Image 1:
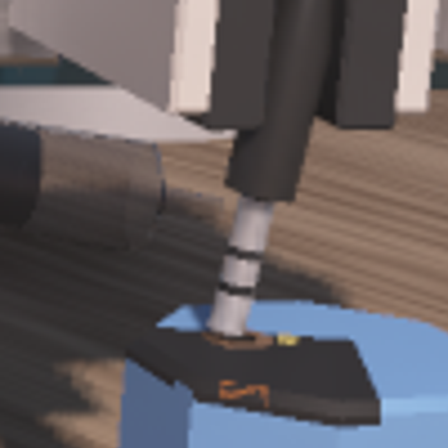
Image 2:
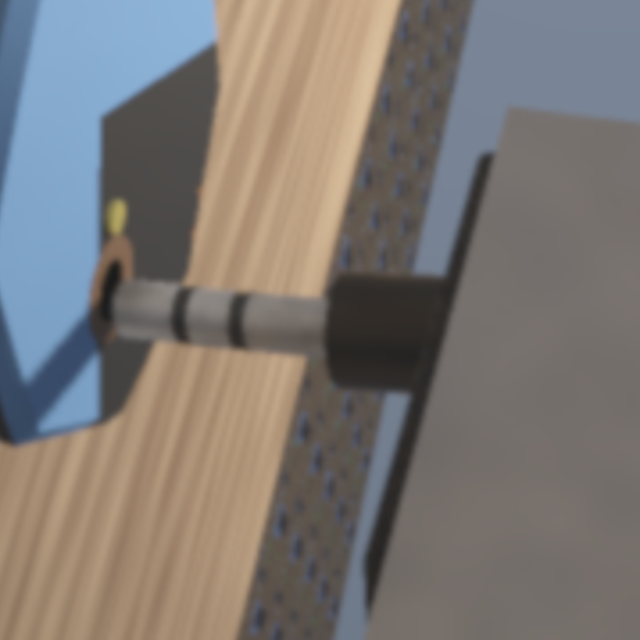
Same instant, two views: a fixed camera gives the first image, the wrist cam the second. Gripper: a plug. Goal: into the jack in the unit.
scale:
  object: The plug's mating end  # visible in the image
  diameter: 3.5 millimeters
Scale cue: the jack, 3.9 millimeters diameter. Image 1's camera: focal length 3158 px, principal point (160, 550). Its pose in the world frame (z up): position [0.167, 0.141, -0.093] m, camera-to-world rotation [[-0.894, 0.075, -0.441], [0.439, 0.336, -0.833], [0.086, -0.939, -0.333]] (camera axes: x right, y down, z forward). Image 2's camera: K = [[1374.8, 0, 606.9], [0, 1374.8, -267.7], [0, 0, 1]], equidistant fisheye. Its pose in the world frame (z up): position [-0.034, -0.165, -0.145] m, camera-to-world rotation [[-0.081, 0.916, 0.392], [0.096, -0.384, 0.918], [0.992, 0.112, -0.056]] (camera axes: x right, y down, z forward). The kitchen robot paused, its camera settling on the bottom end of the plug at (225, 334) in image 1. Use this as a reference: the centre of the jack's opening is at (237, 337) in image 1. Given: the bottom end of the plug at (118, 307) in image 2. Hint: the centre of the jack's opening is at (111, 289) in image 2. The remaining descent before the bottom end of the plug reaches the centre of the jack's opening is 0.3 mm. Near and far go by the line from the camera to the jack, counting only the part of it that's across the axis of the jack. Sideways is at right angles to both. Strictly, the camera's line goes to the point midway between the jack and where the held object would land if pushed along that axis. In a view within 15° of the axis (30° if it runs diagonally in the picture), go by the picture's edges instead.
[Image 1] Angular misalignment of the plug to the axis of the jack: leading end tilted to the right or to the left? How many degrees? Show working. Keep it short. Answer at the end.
Leading end at (225, 334)
30 mm back along its center line: (299, 25)
If it were straight, that would be at (255, 21)
The difference has a component of 44.2 px to the right
At about 10.82 px/mm, that's 44.2 / 10.82 = 4.1 mm
Its tail end leans asin(4.1 / 30) = 8° that way, so its leading end points to the left
So: 8° left
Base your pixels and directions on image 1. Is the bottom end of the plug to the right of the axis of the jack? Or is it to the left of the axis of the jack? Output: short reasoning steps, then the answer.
Leading end at (225, 334), jack at (237, 337)
Gap along the axis ≈ 0.3 mm
Pushed straight in, it lands at (224, 338)
Its miss has a component of 12.8 px to the left
Scale that way ≈ 10.48 px/mm
Offset = 12.8 / 10.48 = 1.2 mm
So: Left
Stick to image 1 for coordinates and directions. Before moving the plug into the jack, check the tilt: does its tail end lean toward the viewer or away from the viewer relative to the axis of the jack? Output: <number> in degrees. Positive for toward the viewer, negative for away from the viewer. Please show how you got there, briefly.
If it were straight, the plug would be seen about 75° from end-on
It's seen about 79° from end-on
Its tail end leans 79 - 75 = 4° away from the viewer, so its leading end points toward the viewer
So: -4
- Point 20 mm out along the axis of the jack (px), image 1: (257, 131)
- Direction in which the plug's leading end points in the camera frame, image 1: [-0.22, 0.94, 0.26]
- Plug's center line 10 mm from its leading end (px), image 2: (276, 323)
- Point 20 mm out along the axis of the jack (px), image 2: (445, 355)
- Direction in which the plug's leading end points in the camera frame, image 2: [-0.99, 0.03, 0.11]
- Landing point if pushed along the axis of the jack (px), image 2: (113, 306)
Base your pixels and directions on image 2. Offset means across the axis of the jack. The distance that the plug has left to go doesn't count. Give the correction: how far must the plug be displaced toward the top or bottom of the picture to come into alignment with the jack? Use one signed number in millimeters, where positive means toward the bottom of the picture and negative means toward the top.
-0.9 mm
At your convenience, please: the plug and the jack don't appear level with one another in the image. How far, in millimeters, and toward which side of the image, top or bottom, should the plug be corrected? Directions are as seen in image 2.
Toward the top, 0.9 mm
